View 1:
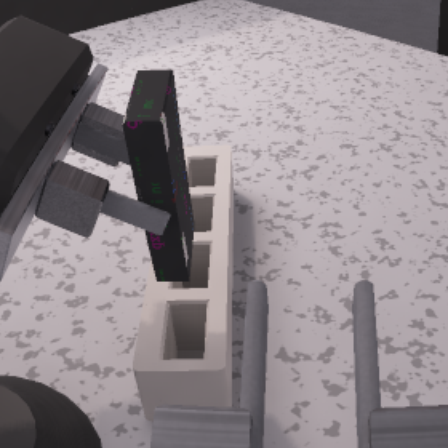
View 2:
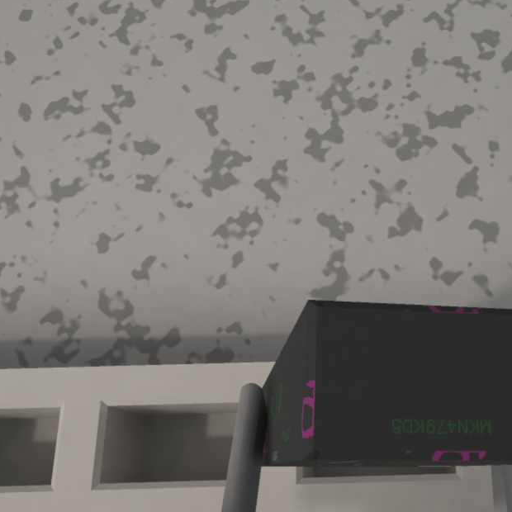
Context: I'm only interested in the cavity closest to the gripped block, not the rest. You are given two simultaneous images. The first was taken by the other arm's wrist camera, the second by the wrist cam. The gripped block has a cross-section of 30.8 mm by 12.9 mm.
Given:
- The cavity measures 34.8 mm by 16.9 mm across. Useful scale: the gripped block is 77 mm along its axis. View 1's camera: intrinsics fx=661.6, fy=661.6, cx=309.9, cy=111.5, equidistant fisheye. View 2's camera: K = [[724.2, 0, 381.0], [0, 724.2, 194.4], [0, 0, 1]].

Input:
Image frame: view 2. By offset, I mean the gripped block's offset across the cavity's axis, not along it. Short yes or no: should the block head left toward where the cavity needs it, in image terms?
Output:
No
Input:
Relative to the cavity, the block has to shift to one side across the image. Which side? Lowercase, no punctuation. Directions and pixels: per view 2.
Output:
right
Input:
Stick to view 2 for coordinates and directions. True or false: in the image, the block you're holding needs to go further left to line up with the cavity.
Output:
False
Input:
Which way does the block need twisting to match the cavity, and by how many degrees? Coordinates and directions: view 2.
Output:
Counterclockwise, 2°
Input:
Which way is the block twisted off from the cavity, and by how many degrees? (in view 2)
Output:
Clockwise, 2°
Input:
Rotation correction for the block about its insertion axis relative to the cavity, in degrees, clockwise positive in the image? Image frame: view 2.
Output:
-2
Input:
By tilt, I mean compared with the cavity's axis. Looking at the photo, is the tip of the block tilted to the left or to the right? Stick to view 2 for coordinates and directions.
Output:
To the left.
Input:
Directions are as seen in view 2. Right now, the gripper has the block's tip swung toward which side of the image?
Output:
Left
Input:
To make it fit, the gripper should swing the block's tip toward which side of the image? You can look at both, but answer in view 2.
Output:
Right
